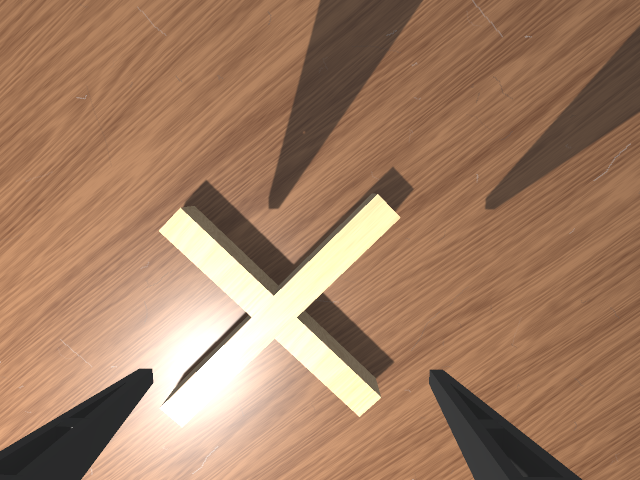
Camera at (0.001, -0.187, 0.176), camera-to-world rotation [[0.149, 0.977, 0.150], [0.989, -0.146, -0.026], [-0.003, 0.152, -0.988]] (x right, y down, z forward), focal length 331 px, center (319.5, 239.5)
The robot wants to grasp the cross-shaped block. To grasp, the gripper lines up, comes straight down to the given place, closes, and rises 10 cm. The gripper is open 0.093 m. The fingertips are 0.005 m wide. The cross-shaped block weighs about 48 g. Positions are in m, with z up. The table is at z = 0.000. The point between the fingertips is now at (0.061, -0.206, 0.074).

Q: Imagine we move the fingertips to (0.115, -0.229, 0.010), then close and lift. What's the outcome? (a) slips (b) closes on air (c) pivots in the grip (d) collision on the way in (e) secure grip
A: d

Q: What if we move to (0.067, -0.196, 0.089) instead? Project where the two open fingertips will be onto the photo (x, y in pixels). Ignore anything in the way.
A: (163, 420) and (482, 422)

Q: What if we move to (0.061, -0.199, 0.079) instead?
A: (164, 383) and (457, 384)

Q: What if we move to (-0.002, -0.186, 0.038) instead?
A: (208, 183) and (433, 183)
